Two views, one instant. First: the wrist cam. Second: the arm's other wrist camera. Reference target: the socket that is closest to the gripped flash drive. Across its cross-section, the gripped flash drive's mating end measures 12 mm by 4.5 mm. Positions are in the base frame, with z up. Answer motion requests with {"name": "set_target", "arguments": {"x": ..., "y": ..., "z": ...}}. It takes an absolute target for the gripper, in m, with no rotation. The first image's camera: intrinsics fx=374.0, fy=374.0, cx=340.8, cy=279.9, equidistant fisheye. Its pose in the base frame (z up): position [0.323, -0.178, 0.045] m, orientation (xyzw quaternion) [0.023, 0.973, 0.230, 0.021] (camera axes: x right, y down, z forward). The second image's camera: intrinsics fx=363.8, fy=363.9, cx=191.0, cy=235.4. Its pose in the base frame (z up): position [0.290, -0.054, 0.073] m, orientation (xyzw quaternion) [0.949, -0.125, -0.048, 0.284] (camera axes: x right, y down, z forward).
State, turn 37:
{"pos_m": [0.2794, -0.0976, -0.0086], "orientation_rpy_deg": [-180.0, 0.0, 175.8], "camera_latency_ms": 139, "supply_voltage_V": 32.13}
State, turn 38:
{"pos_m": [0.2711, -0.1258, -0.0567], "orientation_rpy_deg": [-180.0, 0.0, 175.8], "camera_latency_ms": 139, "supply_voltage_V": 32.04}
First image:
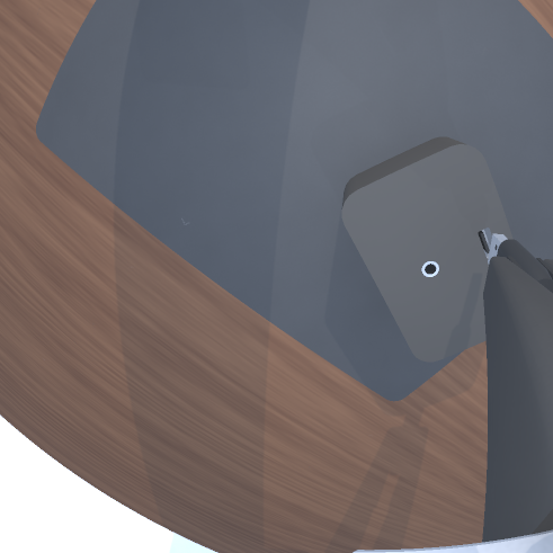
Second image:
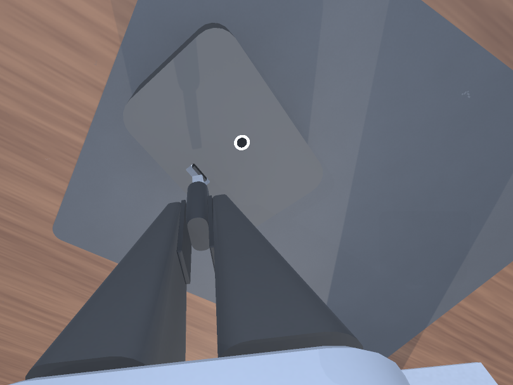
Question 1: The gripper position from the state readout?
[0.2711, -0.1258, -0.0567]

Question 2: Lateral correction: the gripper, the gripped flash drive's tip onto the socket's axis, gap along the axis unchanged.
{"name": "set_target", "arguments": {"x": 0.2707, "y": -0.1244, "z": -0.0567}}

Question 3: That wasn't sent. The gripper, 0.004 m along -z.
{"name": "set_target", "arguments": {"x": 0.2711, "y": -0.1258, "z": -0.0607}}

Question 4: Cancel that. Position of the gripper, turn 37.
[0.2794, -0.0976, -0.0086]
